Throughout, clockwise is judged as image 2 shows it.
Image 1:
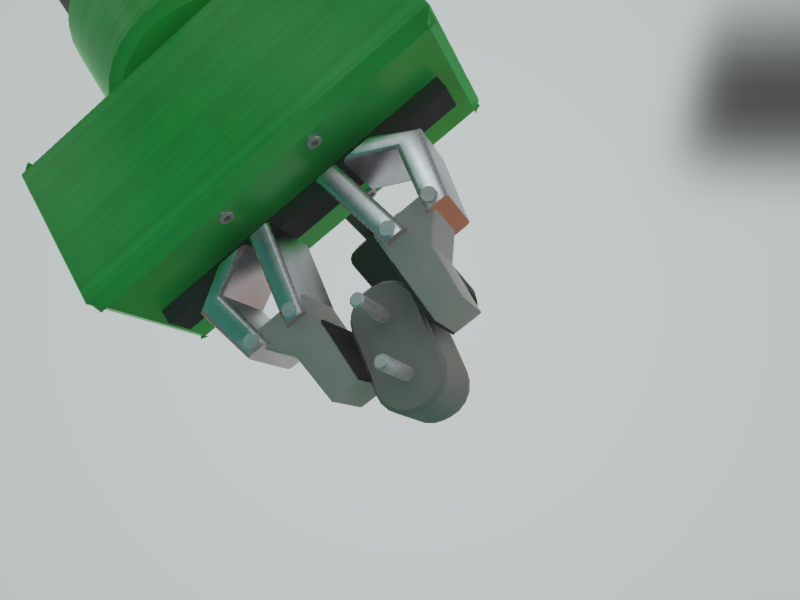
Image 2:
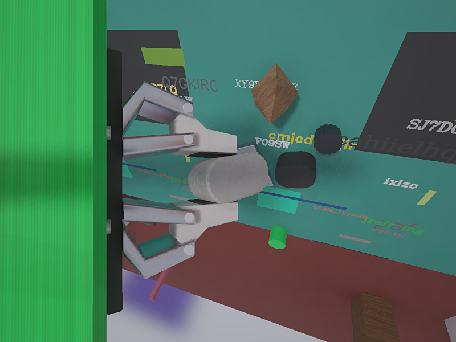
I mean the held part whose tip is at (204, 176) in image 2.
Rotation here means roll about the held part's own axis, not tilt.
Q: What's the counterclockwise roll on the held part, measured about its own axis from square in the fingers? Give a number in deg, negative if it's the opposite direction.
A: 11
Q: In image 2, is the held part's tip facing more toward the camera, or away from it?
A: Away
